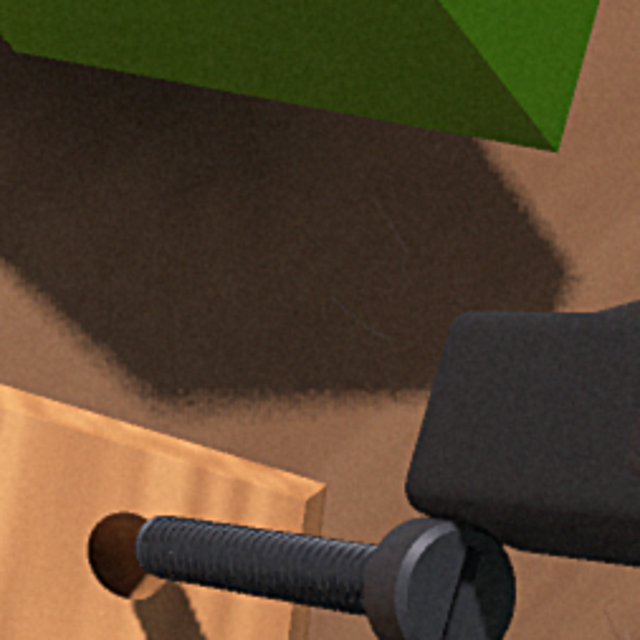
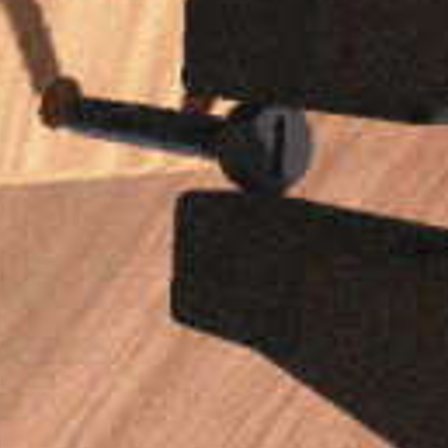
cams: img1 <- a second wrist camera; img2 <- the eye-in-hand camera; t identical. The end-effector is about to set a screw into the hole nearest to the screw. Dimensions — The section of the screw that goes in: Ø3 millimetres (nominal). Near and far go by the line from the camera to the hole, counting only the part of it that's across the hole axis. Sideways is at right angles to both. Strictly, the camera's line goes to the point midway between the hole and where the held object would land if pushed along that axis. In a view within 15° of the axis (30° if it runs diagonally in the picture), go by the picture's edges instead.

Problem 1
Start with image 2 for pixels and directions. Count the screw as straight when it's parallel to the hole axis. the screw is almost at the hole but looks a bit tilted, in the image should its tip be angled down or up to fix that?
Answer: its tip should be angled up.
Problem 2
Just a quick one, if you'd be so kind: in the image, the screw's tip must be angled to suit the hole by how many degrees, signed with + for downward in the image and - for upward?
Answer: -10°
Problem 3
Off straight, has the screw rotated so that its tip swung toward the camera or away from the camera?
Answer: Away from the camera
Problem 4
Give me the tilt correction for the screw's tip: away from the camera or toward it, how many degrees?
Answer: Toward the camera, 17°
